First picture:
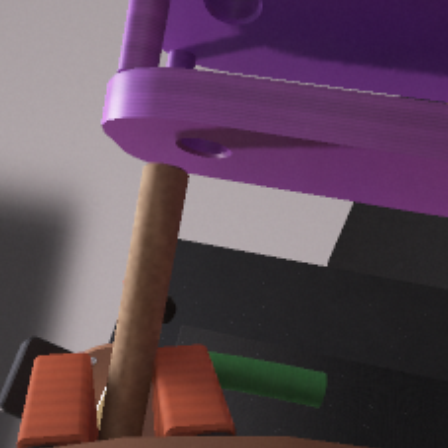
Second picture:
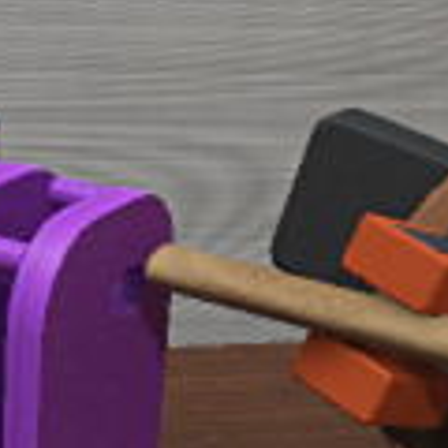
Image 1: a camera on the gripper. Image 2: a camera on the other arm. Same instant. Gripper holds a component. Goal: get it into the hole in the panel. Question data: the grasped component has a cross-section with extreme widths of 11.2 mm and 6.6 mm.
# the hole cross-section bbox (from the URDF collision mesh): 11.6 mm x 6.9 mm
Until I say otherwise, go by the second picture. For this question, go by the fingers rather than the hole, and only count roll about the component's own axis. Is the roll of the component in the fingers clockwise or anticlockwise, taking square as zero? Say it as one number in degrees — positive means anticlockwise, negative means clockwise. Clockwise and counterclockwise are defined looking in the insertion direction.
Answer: 8
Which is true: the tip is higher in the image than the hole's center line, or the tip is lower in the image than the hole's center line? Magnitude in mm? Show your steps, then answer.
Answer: Tip at [160, 265], hole at [131, 289]
Gap along the axis ≈ 3.9 mm
Pushed straight in, it lands at [138, 259]
Its miss has a component of 31.0 px toward the top of the picture
Scale that way ≈ 6.6 px/mm
Offset = 31.0 / 6.6 = 4.7 mm
=> Higher, 4.7 mm
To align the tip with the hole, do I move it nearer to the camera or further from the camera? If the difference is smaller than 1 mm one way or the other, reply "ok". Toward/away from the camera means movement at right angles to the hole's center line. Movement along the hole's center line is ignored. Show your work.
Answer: The second picture: tip at [160, 265], hole at [131, 289]
The first picture: tip at [166, 169], hole at [203, 148]
Let g be the gap along the axis, d the offset away from the second picture's camera, and s the offset downward in the second picture
s ≈ -4.7 mm
In the second picture it looks 3.5 mm out along the axis: 0.91 g + 0.42 d = 3.5
In the first picture it looks 3.6 mm out along the axis: 0.98 g - 0.17 d + 0.05 s = 3.6
Solving: g = 3.9 mm, d = -0.1 mm
=> ok
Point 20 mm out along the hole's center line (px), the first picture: [175, 287]
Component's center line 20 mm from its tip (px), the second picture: [281, 297]
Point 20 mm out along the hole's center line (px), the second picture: [249, 320]
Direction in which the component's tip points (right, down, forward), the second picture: [-0.89, -0.29, 0.34]
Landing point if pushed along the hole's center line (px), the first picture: [172, 141]
